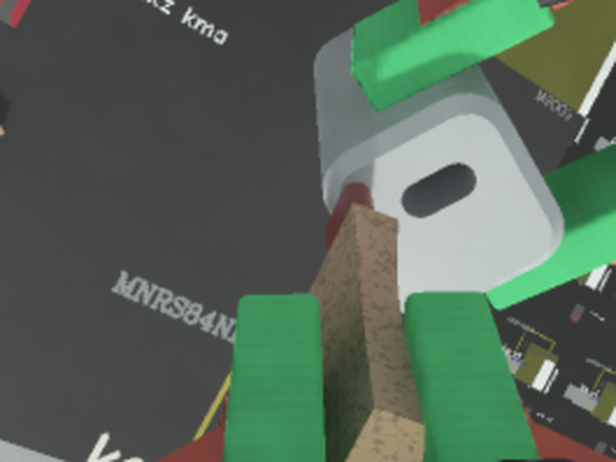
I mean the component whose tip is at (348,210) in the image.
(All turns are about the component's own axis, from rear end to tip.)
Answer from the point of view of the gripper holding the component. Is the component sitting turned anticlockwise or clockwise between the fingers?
clockwise
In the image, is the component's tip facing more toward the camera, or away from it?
away
